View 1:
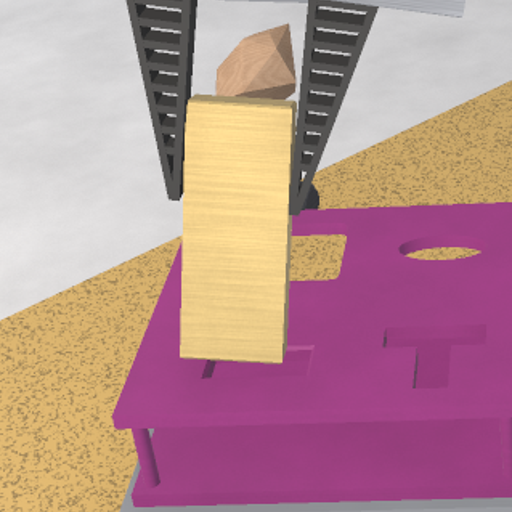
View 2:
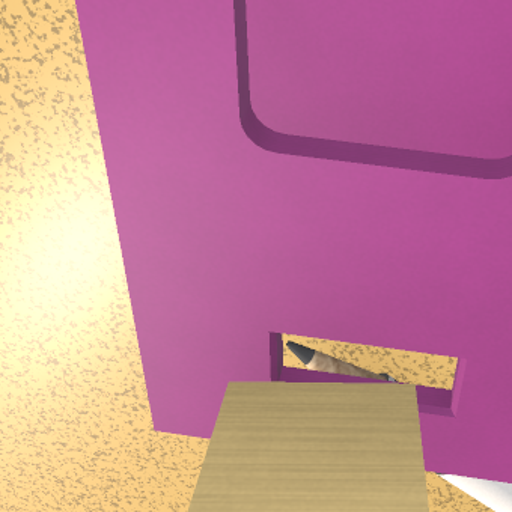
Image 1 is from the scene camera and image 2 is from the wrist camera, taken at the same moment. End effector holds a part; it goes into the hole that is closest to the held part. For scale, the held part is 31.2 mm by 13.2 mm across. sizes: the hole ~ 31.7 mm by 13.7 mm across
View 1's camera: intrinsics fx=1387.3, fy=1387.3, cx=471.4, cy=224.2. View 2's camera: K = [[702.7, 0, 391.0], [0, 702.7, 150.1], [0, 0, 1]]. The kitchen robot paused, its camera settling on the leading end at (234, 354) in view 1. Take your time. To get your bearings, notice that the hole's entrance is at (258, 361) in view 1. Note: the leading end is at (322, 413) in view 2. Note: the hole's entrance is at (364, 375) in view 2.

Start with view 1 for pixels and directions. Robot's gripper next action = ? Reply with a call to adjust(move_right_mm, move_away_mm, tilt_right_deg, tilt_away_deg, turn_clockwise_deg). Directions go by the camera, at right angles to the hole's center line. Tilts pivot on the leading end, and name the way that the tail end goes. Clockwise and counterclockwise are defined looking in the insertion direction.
adjust(7.1, 2.2, -11, -15, 3)
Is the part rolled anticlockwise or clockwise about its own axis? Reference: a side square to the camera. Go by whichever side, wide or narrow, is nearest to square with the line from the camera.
clockwise
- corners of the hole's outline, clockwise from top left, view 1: (213, 350), (311, 347), (305, 373), (205, 376)
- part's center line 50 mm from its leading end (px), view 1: (239, 198)
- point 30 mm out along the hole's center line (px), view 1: (245, 281)
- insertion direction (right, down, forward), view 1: [0.06, 0.86, 0.51]
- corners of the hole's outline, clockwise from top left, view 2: (275, 336), (460, 362), (450, 413), (276, 388)
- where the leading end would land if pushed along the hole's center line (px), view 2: (328, 385)
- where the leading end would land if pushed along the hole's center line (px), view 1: (236, 369)
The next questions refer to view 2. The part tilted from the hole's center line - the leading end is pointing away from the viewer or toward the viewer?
away
